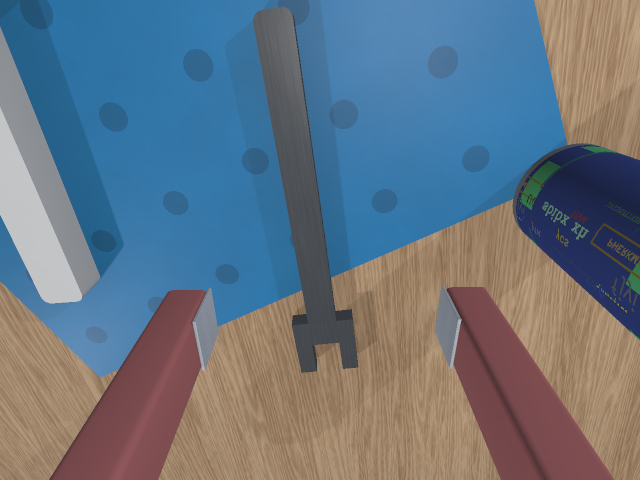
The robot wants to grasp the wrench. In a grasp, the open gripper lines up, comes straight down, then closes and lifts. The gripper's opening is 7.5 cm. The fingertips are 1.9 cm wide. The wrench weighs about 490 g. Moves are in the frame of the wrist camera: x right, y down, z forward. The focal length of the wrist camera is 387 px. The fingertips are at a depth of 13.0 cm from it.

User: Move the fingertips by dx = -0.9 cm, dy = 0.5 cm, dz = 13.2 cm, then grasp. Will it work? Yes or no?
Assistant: Yes
